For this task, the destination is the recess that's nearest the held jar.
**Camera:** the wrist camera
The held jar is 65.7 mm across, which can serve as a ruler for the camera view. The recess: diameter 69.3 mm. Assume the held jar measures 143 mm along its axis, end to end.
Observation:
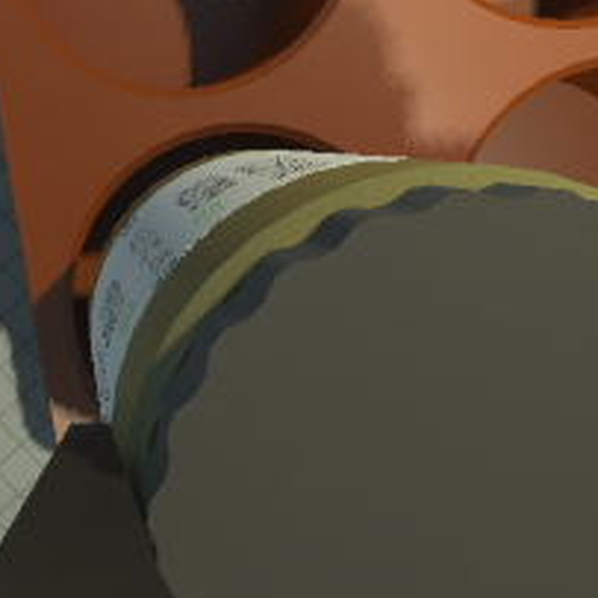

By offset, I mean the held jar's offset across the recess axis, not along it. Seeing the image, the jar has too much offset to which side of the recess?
The right

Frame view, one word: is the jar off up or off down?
down

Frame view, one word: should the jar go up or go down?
up
